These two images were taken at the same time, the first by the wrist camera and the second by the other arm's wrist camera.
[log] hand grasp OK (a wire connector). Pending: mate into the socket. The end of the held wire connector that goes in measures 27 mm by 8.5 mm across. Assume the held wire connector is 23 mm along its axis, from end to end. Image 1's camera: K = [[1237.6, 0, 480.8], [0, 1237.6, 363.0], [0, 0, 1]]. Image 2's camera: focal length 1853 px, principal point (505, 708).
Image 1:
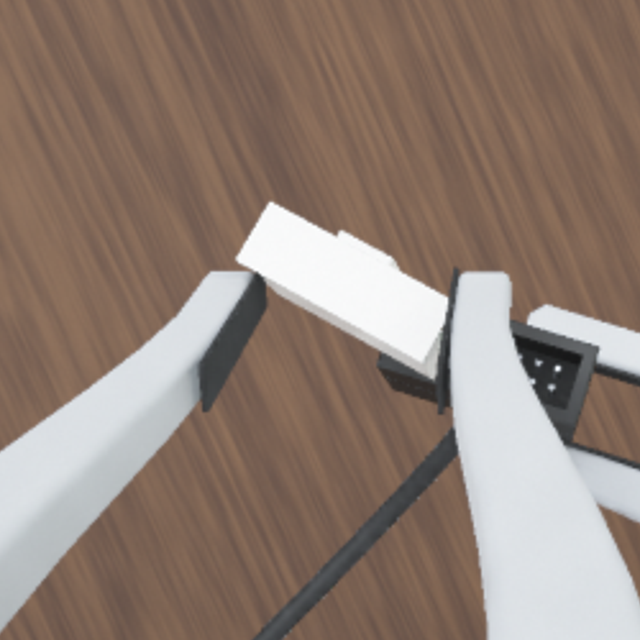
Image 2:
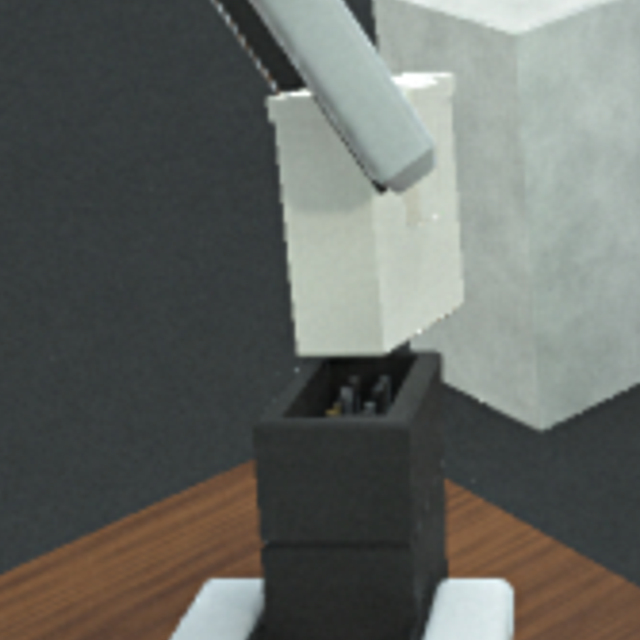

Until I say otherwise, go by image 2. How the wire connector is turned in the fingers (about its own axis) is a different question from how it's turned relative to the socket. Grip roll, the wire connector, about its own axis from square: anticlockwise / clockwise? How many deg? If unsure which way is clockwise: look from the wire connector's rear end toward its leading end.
Clockwise, 29°
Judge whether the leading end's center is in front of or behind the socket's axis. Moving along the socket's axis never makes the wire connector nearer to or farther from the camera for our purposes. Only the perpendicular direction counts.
Behind
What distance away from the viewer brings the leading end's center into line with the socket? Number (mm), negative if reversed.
-18.6
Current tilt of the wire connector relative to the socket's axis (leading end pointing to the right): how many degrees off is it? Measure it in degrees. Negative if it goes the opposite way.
2
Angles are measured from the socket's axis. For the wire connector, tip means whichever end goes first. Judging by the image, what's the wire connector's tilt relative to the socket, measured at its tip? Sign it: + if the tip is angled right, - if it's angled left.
2°
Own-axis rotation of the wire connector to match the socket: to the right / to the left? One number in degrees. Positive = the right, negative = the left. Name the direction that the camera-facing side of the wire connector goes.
11
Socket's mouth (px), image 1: (487, 355)
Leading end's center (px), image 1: (369, 312)
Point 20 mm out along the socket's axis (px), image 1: (482, 327)
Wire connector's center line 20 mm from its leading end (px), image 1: (348, 285)
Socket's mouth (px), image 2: (355, 383)
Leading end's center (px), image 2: (386, 330)
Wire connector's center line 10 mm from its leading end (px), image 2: (377, 226)
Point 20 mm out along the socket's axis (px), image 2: (344, 151)
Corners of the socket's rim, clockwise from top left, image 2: (328, 355), (418, 354), (386, 416), (281, 416)
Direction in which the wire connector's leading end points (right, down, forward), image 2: [0.06, 0.93, 0.37]
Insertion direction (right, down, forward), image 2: [0.01, 0.93, 0.37]
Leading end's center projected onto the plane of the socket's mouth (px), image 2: (386, 344)
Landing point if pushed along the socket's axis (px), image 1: (370, 314)
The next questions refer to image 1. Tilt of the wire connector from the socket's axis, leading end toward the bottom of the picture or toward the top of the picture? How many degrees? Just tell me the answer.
Up, 2°
